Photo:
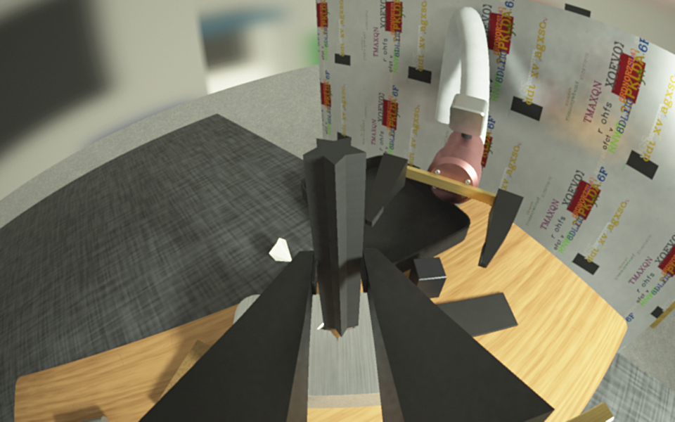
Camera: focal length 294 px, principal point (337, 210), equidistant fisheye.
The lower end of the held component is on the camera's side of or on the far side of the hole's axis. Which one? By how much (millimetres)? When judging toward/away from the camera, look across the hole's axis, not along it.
Camera's side, 15.5 mm

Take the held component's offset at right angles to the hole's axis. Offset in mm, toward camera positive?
15.5 mm
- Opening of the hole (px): (336, 323)
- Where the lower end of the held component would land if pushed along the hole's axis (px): (341, 343)
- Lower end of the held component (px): (340, 321)
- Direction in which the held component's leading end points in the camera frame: [0.03, 0.77, 0.64]
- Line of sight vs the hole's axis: 29°
